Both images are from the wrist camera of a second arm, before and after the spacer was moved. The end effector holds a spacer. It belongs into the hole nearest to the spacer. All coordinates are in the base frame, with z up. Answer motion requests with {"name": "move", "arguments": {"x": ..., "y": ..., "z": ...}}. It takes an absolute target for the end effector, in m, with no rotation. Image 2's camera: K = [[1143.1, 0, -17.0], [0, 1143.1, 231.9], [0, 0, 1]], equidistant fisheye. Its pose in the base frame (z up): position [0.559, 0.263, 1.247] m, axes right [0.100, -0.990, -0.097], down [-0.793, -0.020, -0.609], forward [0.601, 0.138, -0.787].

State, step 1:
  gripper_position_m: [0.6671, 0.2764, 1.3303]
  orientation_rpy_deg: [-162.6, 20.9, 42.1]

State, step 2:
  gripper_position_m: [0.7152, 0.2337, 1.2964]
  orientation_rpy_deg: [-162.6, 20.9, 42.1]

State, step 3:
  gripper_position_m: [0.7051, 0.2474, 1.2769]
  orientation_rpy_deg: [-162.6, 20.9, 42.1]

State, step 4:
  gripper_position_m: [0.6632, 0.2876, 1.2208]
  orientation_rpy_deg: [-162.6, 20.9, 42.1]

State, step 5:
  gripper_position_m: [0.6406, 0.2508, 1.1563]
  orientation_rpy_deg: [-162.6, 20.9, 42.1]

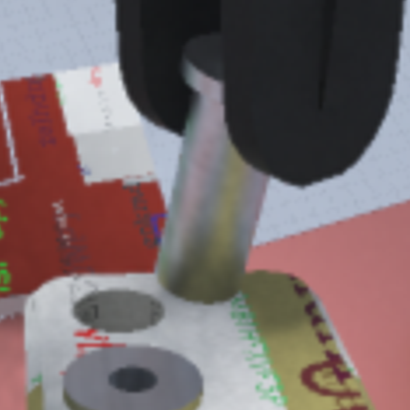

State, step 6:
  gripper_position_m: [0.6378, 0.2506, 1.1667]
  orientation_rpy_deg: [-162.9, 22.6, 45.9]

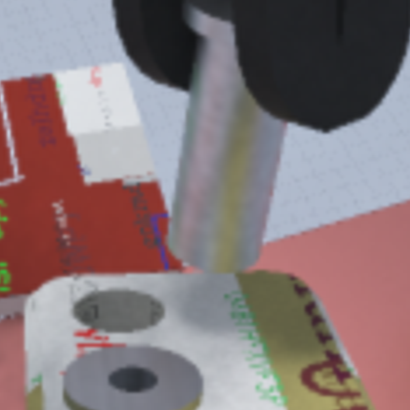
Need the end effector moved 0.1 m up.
{"name": "move", "arguments": {"x": 0.6378, "y": 0.2506, "z": 1.2667}}

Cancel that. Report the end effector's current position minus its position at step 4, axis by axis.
[-0.0254, -0.0370, -0.0541]

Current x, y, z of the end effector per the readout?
[0.6378, 0.2506, 1.1667]
